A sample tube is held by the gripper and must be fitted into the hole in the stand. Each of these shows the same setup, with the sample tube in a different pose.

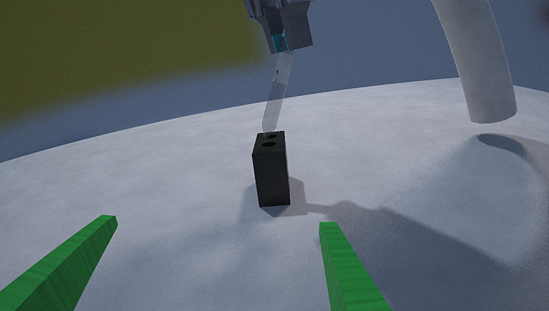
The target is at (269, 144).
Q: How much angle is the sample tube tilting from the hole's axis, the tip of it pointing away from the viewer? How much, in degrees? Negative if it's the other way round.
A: -3

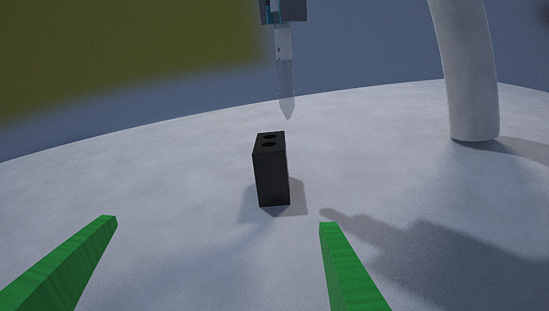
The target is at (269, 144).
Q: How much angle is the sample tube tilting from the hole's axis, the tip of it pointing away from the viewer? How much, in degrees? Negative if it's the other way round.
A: 2

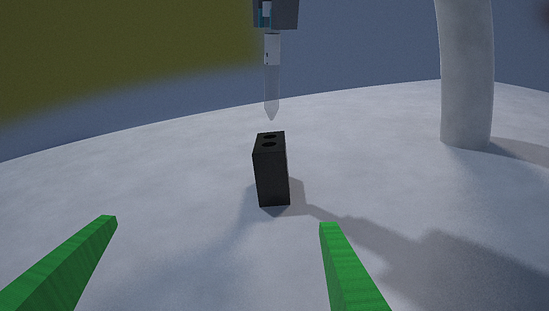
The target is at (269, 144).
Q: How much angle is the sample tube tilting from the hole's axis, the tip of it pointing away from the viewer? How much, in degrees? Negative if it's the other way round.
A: 9

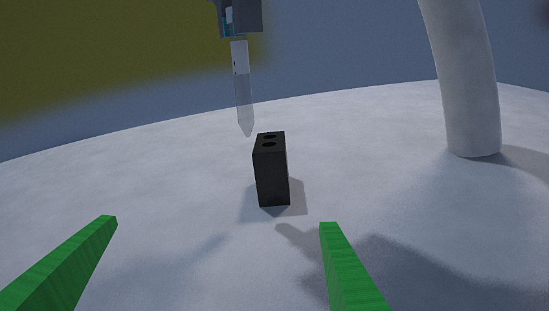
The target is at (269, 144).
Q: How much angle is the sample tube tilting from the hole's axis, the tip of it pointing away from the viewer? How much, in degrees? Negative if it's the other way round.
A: 0

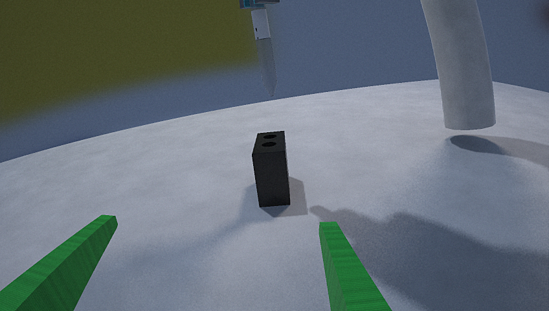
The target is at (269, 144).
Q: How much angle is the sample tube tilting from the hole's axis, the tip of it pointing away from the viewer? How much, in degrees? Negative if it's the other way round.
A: 0

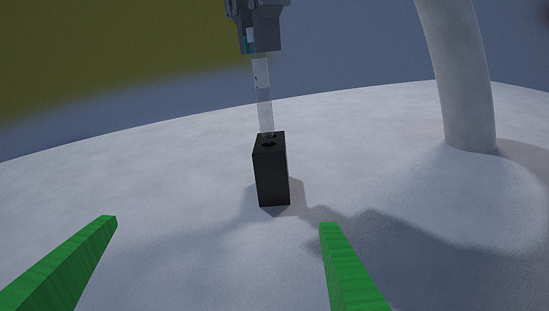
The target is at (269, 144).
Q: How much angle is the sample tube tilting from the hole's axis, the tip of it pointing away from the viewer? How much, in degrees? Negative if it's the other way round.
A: 0

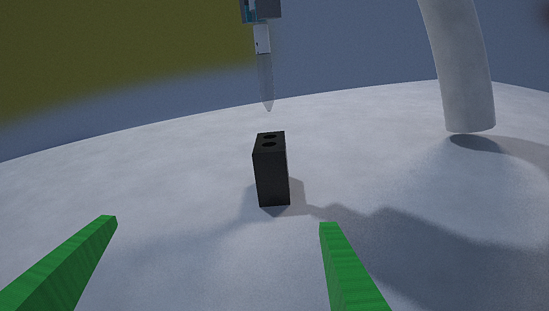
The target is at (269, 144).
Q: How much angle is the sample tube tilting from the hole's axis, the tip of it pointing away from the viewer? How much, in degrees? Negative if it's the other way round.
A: -5

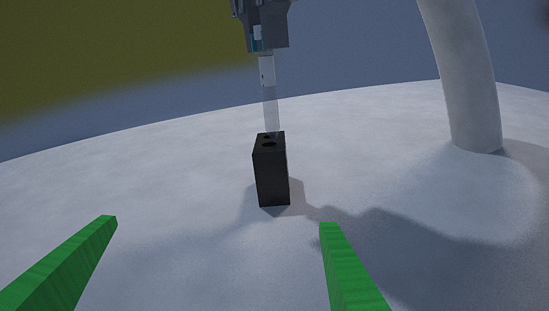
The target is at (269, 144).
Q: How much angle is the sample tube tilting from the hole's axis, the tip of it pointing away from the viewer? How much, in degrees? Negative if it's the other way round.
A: 2
